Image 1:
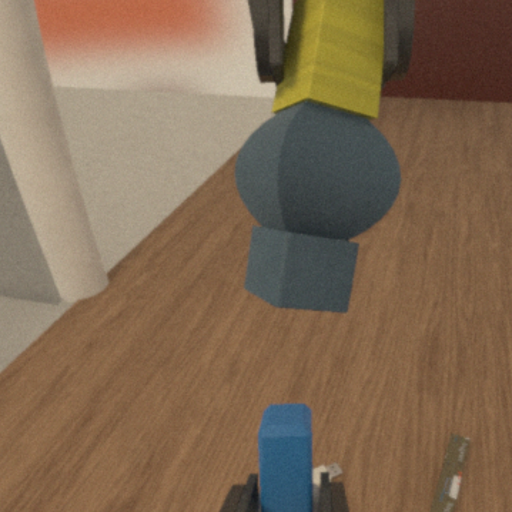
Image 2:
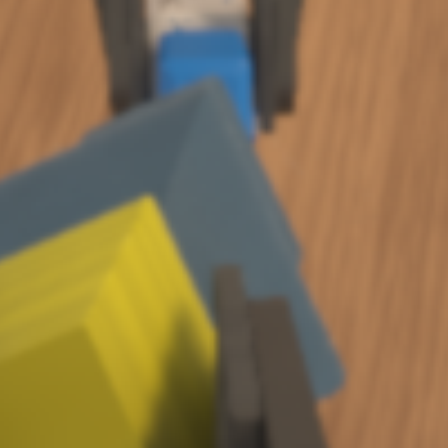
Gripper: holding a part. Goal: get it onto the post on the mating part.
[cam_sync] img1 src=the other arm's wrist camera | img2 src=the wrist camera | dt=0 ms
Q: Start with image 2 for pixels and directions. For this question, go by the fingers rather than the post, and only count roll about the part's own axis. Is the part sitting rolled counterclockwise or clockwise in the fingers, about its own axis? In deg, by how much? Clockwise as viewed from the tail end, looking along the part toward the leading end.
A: counterclockwise, 25°
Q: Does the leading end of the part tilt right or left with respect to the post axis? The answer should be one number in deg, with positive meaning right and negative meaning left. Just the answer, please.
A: 10
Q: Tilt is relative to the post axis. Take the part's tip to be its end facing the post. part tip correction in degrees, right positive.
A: -10
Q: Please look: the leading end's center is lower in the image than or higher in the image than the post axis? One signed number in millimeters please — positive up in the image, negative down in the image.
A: -0.3
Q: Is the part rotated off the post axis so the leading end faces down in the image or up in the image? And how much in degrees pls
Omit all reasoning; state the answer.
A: up, 1°
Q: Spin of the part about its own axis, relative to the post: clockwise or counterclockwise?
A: counterclockwise
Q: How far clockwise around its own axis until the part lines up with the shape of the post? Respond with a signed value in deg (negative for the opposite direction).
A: 25
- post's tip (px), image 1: [286, 413]
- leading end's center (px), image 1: [293, 300]
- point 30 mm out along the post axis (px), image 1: [282, 291]
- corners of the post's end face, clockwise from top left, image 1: [270, 403], [304, 403], [303, 424], [265, 425]
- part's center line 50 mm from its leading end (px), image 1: [327, 79]
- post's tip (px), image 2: [206, 127]
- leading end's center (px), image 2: [192, 194]
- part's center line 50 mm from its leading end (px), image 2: [99, 383]
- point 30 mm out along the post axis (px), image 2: [215, 197]
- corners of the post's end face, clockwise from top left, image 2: [171, 75], [239, 73], [241, 180], [174, 182]
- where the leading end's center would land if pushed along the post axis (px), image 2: [187, 130]
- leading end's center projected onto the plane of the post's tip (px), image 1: [296, 413]
